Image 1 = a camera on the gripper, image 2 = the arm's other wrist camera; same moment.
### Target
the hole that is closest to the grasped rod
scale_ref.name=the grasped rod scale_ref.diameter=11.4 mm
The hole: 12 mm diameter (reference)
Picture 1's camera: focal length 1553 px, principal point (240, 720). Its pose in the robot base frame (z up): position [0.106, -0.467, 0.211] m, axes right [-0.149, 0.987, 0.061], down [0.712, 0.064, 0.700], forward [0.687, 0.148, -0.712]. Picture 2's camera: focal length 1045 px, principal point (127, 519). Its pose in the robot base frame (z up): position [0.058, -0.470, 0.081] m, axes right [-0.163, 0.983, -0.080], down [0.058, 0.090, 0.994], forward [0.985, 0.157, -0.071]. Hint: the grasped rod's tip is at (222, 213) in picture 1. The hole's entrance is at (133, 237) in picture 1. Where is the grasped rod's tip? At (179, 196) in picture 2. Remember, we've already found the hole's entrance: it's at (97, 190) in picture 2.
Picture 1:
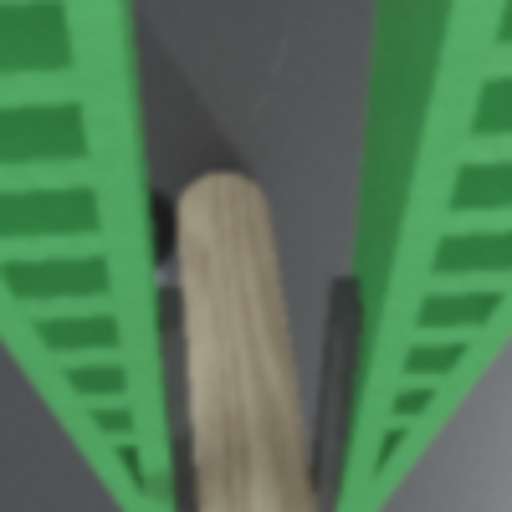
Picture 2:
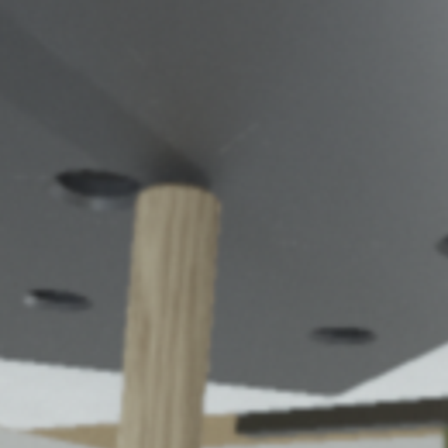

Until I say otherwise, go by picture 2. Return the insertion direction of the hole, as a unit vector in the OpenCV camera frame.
[0.08, -0.99, 0.07]
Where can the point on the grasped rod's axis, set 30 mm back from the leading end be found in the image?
(162, 412)
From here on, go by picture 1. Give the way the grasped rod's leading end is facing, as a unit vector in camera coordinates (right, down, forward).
[-0.06, -0.70, 0.71]
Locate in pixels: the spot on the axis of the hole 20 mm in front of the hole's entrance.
(135, 318)
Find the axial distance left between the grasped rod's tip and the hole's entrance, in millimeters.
1.3 mm
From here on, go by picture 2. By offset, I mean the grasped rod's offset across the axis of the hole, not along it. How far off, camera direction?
3.7 mm too close to the camera.
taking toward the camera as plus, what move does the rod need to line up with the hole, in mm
-3.7 mm
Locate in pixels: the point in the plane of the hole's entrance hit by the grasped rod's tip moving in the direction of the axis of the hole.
(179, 187)
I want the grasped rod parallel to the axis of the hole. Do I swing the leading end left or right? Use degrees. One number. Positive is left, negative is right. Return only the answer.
0
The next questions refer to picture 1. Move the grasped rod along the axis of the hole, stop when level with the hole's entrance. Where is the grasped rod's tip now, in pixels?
(222, 208)
